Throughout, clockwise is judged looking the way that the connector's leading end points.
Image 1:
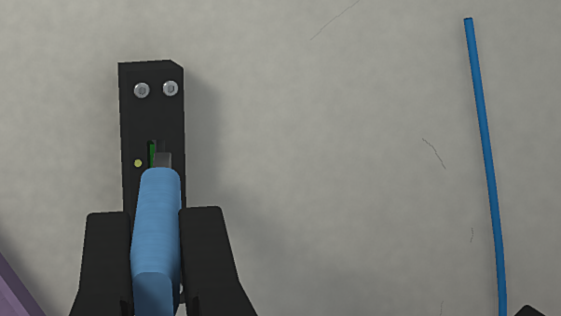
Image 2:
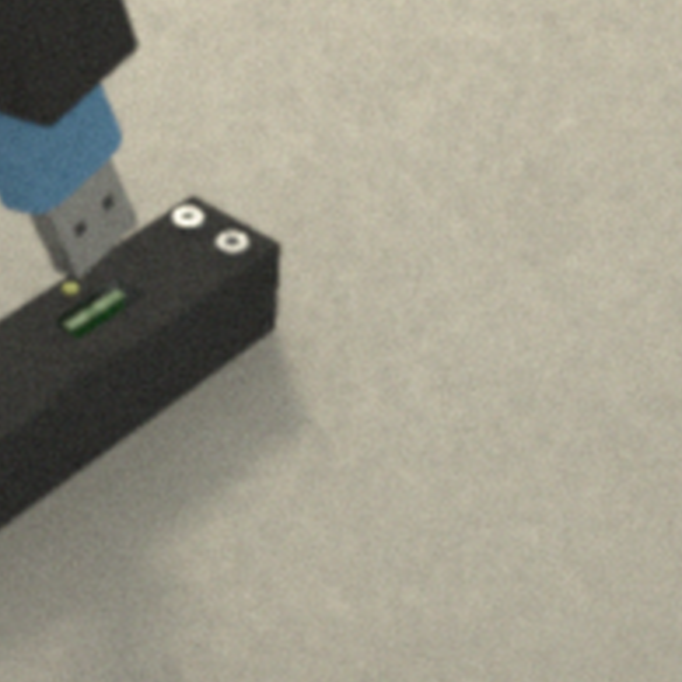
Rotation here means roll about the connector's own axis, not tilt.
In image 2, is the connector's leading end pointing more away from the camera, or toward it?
away

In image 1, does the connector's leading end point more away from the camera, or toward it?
away
